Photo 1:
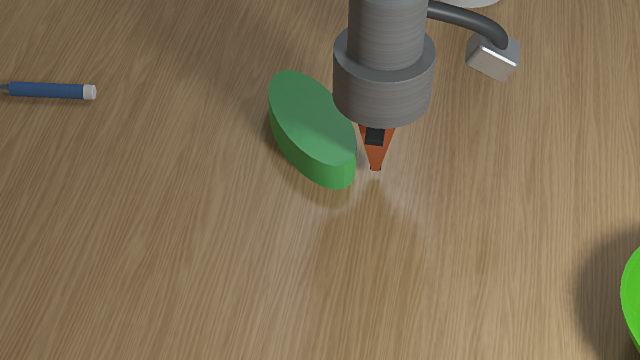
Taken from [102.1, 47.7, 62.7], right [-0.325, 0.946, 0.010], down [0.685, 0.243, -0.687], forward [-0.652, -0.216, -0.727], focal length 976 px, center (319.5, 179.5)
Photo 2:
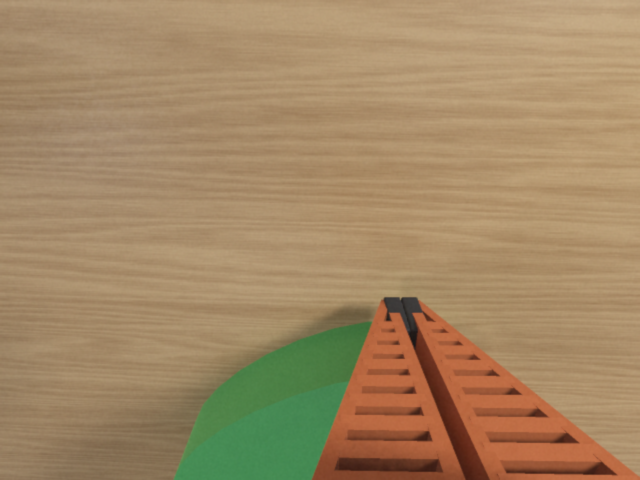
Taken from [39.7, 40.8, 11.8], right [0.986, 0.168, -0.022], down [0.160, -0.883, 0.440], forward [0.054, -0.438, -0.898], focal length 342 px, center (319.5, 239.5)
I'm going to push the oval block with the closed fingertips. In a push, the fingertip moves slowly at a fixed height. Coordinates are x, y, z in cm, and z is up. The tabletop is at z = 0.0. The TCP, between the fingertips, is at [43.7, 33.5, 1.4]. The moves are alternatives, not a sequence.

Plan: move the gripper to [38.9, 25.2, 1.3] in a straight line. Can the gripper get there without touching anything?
No

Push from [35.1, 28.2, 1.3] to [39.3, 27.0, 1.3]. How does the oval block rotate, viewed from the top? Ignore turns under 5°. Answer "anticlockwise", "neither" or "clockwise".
neither

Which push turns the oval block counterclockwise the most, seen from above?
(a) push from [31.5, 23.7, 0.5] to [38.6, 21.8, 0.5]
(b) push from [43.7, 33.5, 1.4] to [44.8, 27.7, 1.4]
(a)

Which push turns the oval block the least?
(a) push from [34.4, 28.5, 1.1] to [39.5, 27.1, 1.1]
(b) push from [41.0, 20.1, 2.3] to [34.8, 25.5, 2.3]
(a)

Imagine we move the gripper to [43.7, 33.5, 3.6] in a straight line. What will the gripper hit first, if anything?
Nothing
